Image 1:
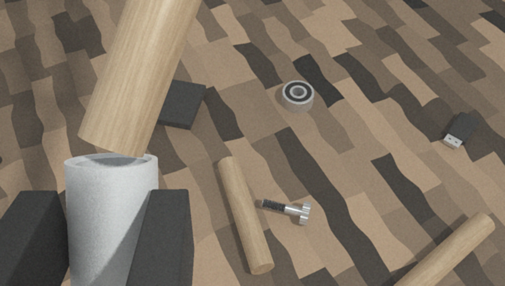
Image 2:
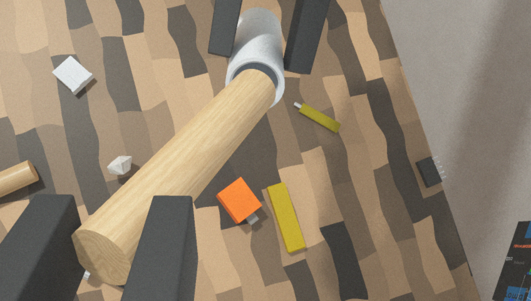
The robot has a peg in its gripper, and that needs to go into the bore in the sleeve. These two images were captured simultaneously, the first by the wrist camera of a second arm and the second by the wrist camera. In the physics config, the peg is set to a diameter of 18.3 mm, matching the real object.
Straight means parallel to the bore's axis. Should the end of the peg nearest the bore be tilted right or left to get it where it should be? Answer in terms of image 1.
right

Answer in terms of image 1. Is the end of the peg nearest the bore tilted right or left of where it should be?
left
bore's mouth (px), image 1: (112, 159)
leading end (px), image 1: (111, 145)
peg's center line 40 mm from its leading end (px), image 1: (161, 7)
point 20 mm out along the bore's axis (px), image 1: (109, 86)
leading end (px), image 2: (254, 90)
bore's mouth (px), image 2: (254, 85)
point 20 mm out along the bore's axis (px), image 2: (253, 108)
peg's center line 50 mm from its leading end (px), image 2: (196, 154)
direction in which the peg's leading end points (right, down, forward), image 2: [0.37, -0.52, 0.77]
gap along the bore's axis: 4 mm
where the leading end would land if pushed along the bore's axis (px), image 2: (255, 85)
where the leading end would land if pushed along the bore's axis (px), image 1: (111, 159)
